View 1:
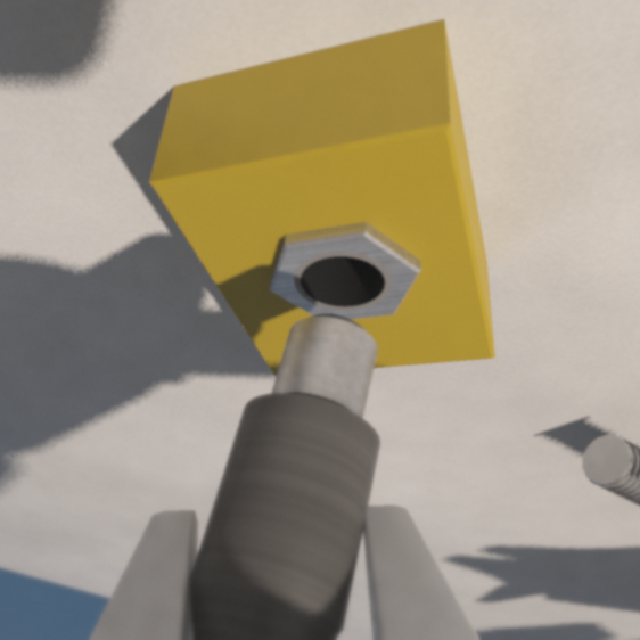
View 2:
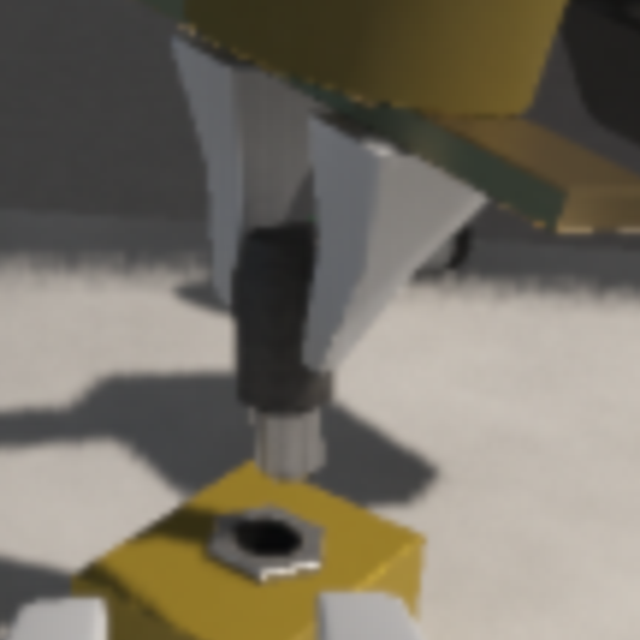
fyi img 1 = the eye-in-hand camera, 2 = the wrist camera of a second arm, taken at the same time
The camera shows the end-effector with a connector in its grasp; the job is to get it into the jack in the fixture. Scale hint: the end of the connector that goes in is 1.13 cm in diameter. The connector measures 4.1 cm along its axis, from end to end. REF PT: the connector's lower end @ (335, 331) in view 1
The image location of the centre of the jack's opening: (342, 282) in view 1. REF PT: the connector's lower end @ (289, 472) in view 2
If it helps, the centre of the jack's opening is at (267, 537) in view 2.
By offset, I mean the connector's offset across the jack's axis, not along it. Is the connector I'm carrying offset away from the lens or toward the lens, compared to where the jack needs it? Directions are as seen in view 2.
It's offset away from the lens.

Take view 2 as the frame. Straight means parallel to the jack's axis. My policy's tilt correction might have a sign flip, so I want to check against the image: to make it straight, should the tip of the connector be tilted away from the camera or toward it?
The tip should be tilted away from the camera.

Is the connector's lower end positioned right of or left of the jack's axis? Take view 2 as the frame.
right

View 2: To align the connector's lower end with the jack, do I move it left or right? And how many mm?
left, 2.9 mm

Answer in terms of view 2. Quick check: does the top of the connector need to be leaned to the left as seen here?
No.

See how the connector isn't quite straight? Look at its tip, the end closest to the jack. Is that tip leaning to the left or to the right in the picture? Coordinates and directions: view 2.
Right
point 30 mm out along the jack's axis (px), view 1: (331, 485)
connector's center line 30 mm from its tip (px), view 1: (276, 562)
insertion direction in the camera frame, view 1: [0.12, -0.82, 0.56]
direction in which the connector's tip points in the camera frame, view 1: [0.28, -0.80, 0.52]
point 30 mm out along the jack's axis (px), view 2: (278, 378)
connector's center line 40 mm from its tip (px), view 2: (278, 242)
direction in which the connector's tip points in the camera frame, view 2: [0.07, 0.97, 0.22]
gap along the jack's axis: 11.1 mm
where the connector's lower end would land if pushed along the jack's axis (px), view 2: (284, 529)
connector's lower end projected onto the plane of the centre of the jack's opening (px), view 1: (339, 263)
